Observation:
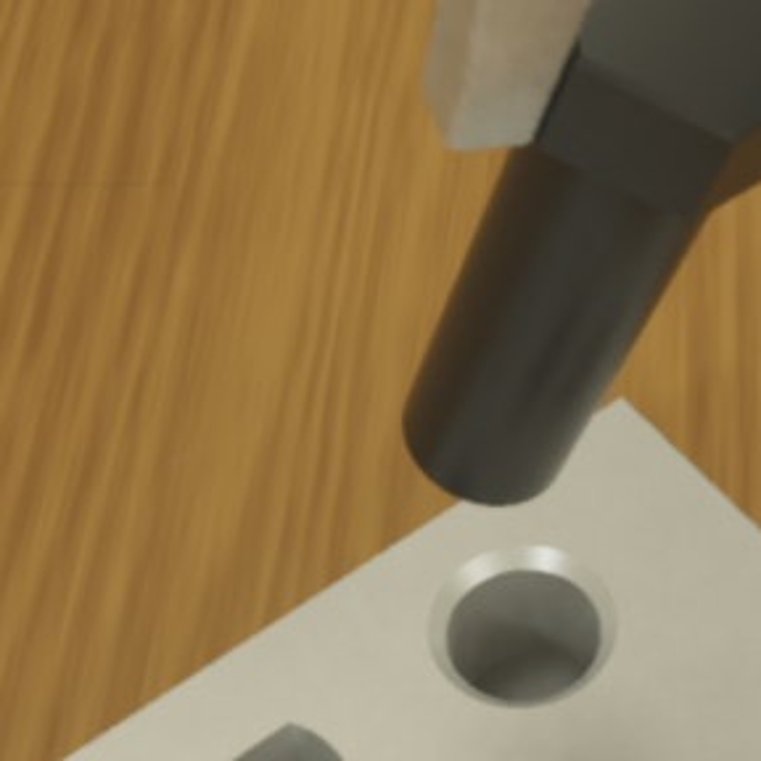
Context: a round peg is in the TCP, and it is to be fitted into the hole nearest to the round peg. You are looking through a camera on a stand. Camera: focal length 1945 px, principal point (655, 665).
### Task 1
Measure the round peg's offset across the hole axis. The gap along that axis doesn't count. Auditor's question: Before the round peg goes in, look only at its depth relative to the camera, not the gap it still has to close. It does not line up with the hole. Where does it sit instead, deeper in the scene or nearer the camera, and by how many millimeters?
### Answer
Nearer the camera, 1 mm

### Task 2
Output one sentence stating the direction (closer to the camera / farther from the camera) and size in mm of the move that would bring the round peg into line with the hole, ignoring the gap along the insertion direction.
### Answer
Move it 1 mm farther from the camera.

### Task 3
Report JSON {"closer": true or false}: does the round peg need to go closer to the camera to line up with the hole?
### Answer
{"closer": false}

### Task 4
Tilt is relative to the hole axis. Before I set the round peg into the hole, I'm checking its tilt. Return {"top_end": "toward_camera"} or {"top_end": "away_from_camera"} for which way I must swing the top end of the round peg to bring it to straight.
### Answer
{"top_end": "away_from_camera"}

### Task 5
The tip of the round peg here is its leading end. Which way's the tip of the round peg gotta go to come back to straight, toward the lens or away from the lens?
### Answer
Toward

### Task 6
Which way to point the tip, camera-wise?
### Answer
Toward the camera.

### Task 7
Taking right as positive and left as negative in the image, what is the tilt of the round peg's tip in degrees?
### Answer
-18.5°

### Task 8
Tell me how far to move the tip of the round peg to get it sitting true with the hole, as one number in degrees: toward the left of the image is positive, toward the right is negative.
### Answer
-18.5°

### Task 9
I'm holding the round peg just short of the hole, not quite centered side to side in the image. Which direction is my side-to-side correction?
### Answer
Rightward.
